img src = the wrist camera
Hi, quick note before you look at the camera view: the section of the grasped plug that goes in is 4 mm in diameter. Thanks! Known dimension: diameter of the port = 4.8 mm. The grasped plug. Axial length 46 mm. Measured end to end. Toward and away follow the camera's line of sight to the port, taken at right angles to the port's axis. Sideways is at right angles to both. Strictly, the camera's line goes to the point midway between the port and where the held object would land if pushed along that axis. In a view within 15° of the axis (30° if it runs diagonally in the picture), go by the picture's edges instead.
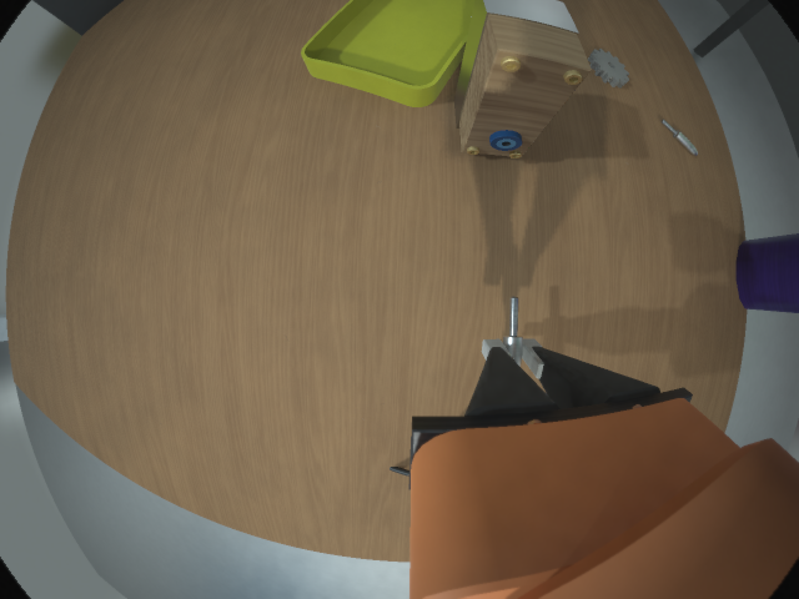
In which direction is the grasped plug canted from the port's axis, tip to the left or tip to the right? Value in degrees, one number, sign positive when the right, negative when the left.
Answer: 0
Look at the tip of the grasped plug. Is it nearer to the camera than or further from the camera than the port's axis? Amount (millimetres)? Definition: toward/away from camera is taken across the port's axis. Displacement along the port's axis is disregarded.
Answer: 0.2 mm nearer
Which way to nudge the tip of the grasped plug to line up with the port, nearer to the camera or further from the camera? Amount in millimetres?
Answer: 0.2 mm further
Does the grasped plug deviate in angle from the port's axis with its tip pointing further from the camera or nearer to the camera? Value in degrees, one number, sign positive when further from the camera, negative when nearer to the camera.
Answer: +3
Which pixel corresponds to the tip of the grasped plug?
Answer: (514, 296)
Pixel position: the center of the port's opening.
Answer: (506, 143)
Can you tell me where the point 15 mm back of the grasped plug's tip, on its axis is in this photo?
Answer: (513, 330)
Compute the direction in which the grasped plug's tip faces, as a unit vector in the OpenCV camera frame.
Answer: [0.02, -1.00, 0.02]
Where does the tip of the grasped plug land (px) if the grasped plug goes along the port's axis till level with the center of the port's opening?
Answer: (505, 143)
